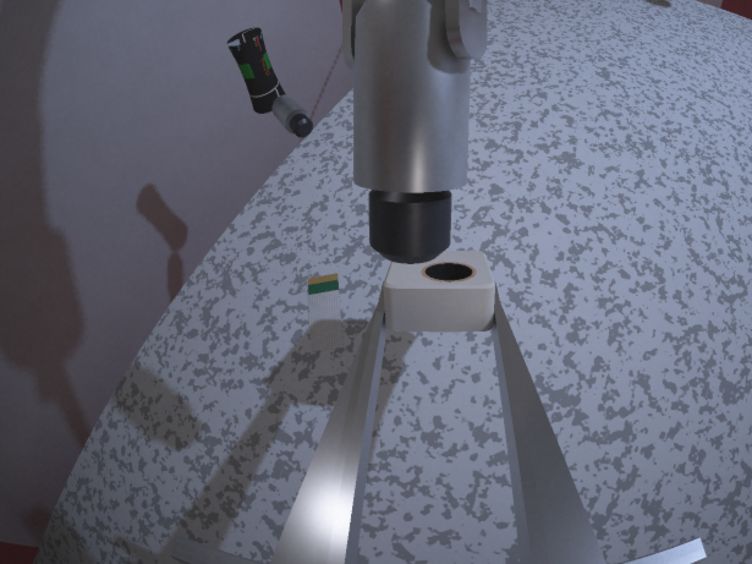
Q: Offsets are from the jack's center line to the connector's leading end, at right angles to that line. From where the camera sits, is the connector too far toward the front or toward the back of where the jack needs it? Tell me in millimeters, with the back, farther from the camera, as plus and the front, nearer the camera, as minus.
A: -49.8 mm
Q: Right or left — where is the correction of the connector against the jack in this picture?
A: Right
